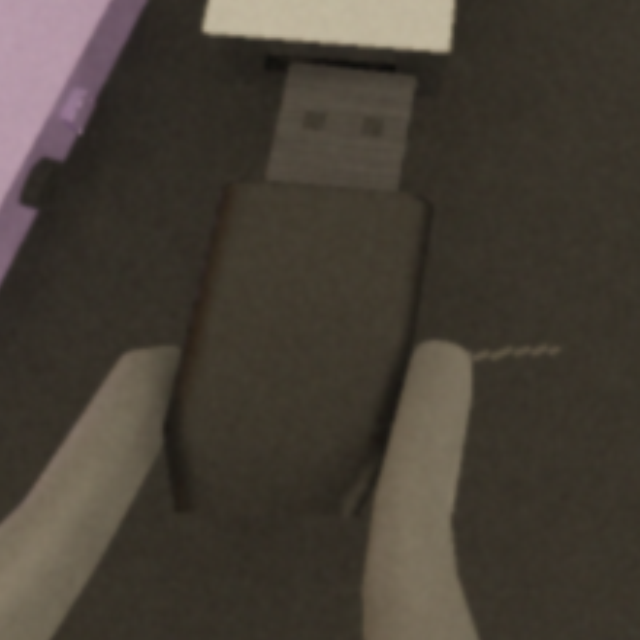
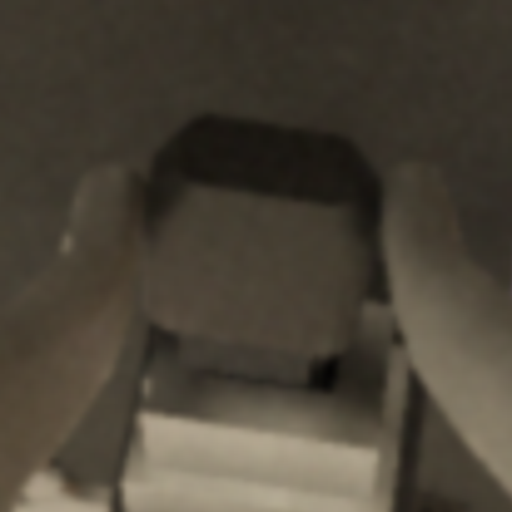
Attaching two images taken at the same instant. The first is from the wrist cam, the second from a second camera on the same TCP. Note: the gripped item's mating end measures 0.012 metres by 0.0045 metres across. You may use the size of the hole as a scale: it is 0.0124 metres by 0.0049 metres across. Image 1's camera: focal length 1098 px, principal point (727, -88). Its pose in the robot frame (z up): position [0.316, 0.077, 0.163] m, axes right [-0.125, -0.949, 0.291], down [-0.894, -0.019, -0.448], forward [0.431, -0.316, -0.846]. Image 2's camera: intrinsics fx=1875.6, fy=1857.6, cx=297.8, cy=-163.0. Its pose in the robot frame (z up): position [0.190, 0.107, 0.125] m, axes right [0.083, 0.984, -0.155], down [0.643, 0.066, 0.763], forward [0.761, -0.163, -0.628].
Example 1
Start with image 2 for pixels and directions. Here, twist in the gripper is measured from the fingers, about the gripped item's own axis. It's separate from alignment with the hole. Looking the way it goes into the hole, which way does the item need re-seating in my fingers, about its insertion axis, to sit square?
Counterclockwise
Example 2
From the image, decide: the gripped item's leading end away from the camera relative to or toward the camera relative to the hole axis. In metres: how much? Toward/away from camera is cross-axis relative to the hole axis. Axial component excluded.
0.000 m
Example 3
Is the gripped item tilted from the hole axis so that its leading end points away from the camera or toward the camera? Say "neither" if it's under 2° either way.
neither
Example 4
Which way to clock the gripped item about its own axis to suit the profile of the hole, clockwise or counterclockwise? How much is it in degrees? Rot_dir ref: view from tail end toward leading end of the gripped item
1° clockwise
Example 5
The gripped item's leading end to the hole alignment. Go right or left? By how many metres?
0.002 m right
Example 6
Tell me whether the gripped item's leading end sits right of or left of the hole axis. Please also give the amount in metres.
0.002 m left
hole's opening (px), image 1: (330, 67)
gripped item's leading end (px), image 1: (355, 74)
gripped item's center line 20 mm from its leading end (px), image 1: (313, 284)
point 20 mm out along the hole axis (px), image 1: (298, 277)
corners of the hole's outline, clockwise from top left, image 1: (261, 53), (396, 63), (394, 79), (264, 70)
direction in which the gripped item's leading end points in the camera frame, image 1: [0.02, -0.87, 0.48]
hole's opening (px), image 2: (272, 359)
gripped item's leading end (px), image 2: (246, 354)
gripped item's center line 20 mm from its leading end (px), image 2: (257, 261)
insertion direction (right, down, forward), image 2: [-0.02, 0.63, 0.77]
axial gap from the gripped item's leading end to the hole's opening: 0.001 m
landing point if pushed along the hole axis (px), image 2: (246, 358)
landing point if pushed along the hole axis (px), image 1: (356, 68)
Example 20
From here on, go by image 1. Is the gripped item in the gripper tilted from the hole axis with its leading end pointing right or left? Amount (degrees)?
3° right
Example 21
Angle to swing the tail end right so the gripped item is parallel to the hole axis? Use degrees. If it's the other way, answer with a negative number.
3
